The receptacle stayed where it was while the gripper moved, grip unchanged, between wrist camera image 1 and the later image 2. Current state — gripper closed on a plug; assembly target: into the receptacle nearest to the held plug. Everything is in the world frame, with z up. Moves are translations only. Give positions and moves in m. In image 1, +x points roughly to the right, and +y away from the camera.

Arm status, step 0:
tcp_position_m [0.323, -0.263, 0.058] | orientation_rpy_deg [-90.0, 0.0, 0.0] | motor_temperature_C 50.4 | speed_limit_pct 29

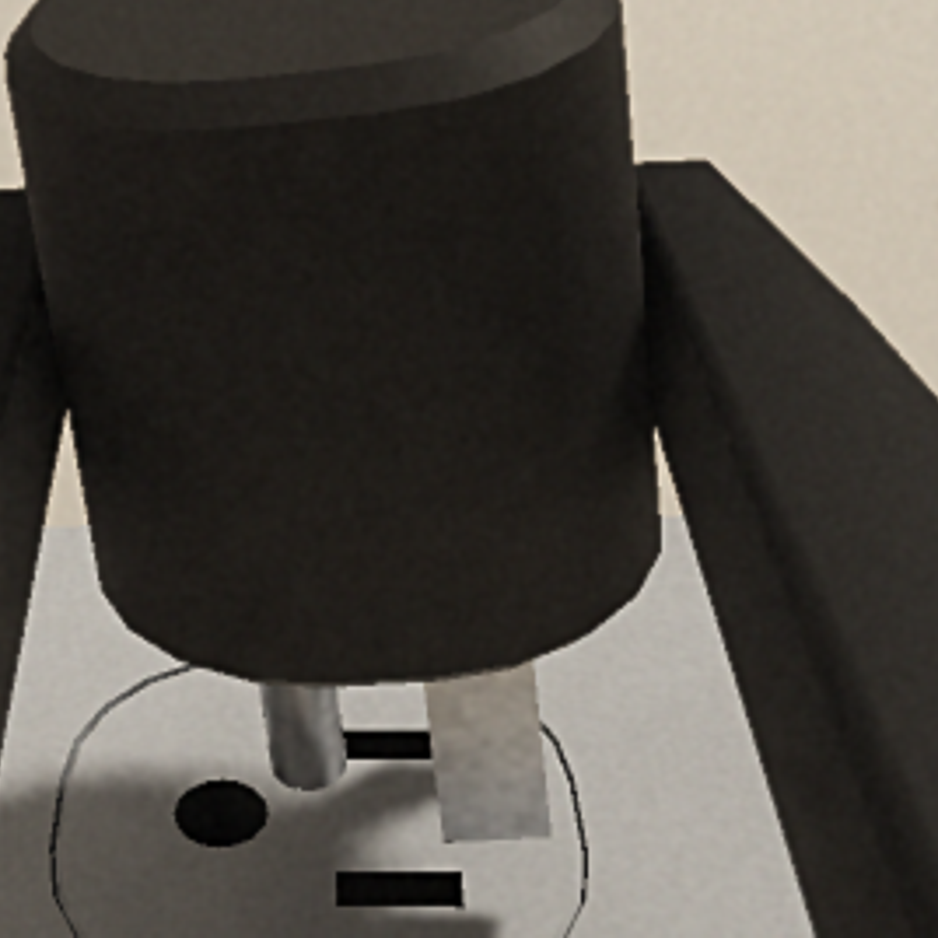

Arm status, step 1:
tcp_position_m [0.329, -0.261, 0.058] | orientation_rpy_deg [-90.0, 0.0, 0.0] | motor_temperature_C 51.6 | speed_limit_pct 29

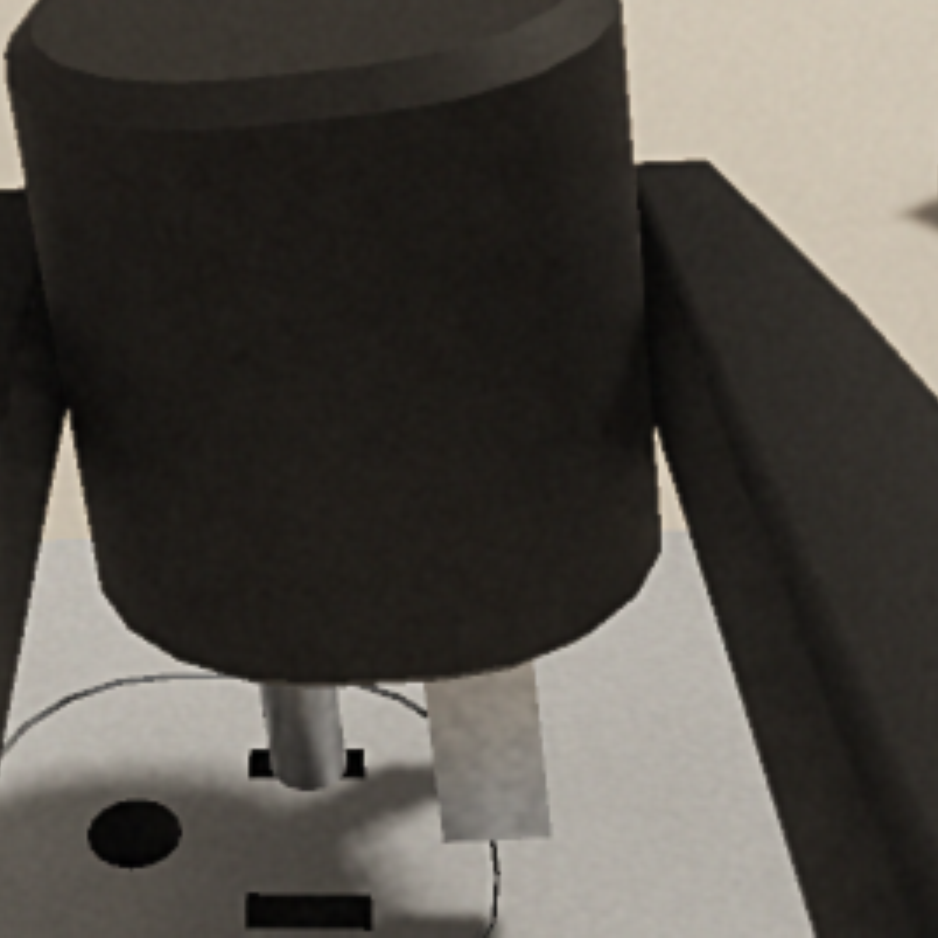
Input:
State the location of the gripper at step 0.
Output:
[0.323, -0.263, 0.058]
